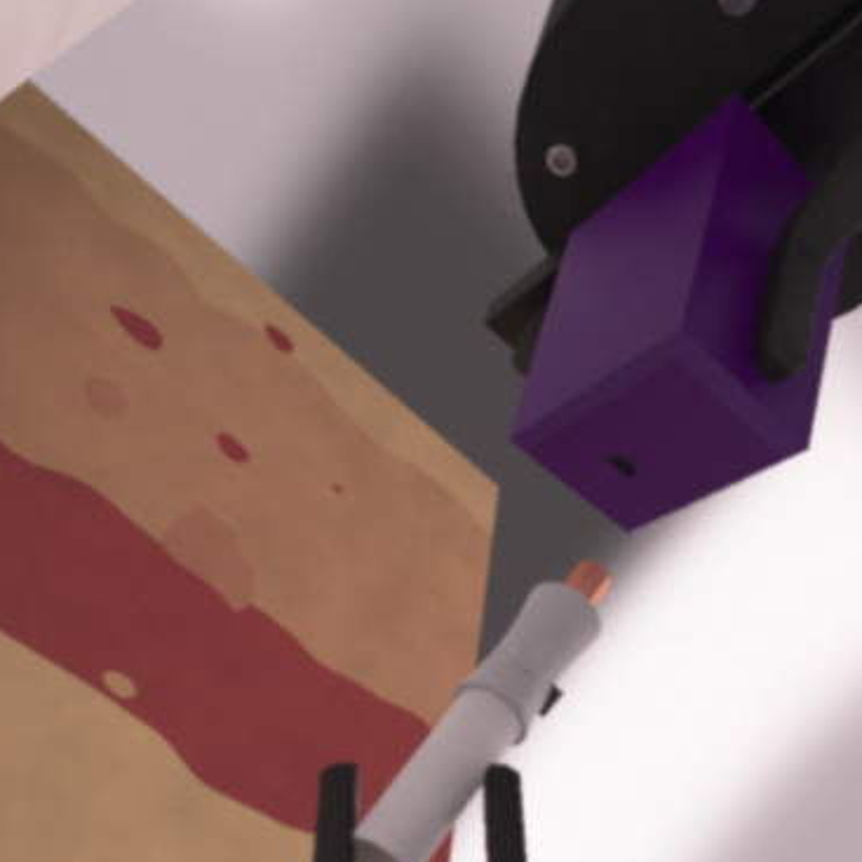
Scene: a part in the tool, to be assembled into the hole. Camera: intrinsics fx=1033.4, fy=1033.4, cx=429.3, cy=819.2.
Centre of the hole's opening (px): (622, 465)
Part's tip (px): (598, 569)
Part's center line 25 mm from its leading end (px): (506, 693)
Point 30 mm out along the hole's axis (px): (575, 652)
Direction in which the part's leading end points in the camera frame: [0.53, -0.72, 0.45]
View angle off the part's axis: 47°
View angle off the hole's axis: 51°
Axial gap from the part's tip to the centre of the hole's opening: 16.7 mm
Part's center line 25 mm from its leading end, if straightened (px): (557, 735)
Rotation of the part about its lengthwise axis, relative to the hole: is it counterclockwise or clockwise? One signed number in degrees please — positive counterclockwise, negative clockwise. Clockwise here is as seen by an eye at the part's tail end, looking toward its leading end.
+21
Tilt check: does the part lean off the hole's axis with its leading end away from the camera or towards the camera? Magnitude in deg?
12° away
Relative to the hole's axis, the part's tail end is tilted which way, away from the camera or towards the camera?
Towards
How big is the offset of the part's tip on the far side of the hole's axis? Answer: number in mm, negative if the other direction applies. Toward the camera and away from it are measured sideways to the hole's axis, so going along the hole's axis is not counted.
+0.6
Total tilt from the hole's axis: 21°
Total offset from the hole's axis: 0.7 mm
